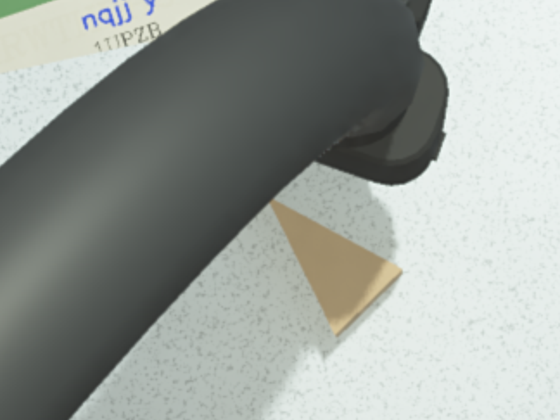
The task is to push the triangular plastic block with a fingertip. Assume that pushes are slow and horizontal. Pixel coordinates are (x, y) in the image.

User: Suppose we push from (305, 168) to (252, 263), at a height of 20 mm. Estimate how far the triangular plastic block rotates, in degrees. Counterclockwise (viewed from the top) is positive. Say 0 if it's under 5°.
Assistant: 43
